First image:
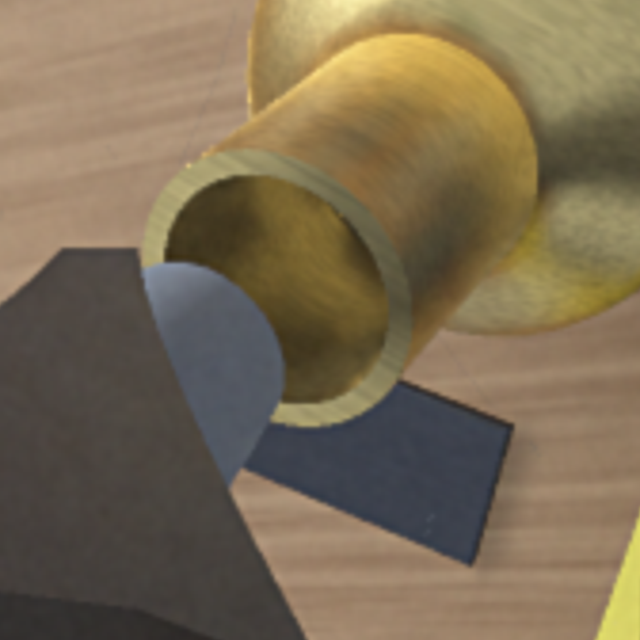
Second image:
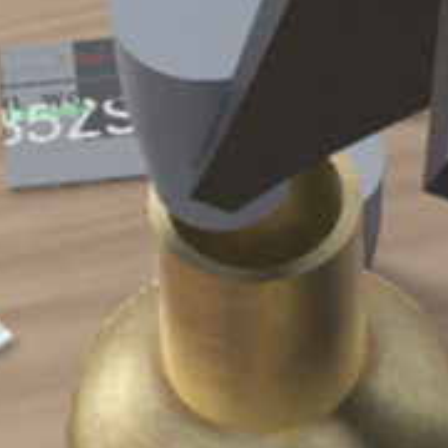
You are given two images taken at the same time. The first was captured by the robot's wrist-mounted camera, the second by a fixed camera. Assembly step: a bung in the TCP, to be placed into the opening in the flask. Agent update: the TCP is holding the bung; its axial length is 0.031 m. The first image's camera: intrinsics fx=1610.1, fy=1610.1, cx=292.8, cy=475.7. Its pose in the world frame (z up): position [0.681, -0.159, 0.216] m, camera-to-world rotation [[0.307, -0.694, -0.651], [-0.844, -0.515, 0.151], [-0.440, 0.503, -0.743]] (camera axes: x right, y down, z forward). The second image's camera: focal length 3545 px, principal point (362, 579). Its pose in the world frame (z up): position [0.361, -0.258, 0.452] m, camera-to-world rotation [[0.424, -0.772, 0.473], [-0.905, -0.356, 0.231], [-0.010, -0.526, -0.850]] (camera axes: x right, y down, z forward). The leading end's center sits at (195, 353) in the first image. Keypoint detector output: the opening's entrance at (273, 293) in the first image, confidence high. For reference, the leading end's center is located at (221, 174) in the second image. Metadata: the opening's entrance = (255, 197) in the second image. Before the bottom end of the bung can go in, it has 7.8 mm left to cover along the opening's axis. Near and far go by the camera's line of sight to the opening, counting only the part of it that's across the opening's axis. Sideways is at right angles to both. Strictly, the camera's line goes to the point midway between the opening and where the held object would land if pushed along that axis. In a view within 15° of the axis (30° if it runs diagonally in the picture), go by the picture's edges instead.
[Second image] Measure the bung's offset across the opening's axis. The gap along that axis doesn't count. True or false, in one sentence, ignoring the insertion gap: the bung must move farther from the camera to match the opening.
True, it must move farther from the camera.

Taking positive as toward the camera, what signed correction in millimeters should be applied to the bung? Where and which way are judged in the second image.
-2.3 mm

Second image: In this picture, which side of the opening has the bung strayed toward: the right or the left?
It has strayed toward the left.

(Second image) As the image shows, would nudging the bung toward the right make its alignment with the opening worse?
No
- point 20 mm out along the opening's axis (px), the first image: (158, 400)
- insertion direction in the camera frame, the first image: [0.44, -0.50, 0.74]
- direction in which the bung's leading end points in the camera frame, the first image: [0.44, -0.50, 0.74]
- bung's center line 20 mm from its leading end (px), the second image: (213, 66)
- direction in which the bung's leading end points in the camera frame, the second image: [0.01, 0.53, 0.85]
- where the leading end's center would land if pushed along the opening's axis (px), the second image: (224, 214)
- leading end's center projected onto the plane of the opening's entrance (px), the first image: (238, 314)
